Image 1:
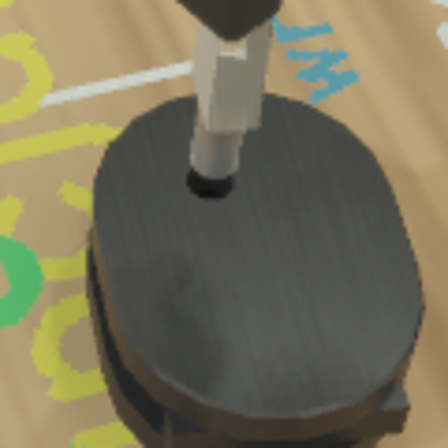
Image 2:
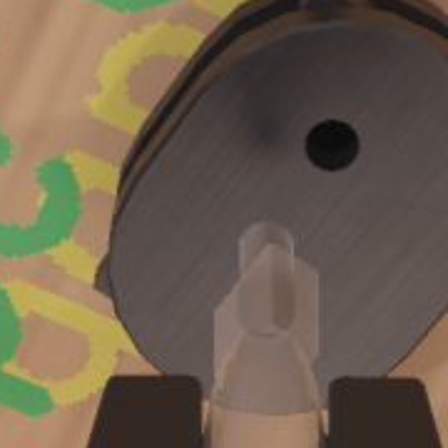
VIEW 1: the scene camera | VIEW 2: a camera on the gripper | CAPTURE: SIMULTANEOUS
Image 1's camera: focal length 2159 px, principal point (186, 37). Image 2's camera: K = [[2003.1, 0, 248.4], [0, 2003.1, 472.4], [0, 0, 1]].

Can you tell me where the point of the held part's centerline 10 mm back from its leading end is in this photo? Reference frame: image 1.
(226, 85)
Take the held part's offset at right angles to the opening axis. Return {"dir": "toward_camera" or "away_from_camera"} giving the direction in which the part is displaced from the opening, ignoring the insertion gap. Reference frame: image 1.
{"dir": "toward_camera"}
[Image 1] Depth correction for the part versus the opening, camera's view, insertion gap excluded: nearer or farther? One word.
farther
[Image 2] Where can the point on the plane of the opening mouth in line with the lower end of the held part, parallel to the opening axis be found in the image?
(267, 189)
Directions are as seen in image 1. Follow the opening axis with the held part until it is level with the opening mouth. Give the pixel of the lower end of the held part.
(202, 236)
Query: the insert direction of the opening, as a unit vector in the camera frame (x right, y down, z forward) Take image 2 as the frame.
[0.01, -0.52, 0.85]
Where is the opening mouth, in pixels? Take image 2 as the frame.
(332, 145)
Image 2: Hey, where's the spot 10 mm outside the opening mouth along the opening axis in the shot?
(335, 195)
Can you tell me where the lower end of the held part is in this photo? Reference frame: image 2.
(266, 245)
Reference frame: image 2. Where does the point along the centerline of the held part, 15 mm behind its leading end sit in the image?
(265, 334)
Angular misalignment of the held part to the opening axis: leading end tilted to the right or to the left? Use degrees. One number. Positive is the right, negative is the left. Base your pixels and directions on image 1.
0
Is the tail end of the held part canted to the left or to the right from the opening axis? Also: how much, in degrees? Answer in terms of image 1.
0 degrees
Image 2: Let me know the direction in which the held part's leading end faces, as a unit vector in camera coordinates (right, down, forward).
[0.01, -0.52, 0.85]
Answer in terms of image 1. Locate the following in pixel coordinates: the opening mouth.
(210, 181)
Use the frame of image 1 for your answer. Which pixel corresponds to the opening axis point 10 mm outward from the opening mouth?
(221, 111)
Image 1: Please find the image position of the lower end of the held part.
(214, 161)
